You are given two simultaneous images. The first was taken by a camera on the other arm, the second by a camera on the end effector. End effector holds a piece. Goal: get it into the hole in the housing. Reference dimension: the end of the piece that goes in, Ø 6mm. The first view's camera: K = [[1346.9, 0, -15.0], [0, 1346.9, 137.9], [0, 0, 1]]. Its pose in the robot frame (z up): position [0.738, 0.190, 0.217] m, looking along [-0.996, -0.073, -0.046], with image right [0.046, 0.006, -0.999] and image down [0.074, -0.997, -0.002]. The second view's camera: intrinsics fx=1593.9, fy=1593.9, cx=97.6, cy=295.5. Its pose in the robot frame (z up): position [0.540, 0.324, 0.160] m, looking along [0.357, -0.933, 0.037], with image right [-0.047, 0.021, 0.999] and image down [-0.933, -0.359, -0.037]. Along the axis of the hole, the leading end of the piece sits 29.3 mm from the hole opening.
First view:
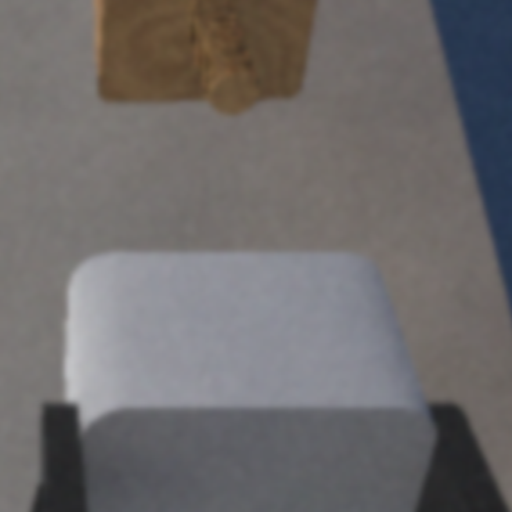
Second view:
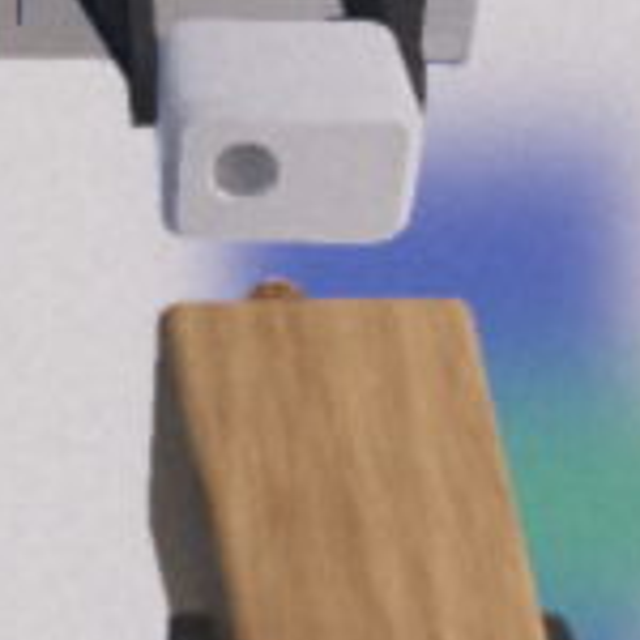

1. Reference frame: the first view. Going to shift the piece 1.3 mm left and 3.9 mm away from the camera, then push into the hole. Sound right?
Yes. It's already straight, so go ahead.
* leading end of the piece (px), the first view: (234, 94)
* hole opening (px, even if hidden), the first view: (275, 307)
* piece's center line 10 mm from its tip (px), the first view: (218, 45)
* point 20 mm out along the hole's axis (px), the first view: (243, 176)
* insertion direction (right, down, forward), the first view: [0.00, 0.59, -0.81]
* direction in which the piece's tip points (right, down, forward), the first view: [0.03, 0.60, -0.80]
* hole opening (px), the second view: (243, 172)
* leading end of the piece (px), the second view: (273, 303)
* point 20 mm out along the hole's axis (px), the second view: (260, 279)
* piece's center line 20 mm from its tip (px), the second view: (306, 445)
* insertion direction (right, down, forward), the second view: [-0.02, -0.60, 0.80]
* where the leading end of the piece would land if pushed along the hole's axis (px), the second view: (245, 140)
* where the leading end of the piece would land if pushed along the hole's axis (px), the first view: (282, 275)
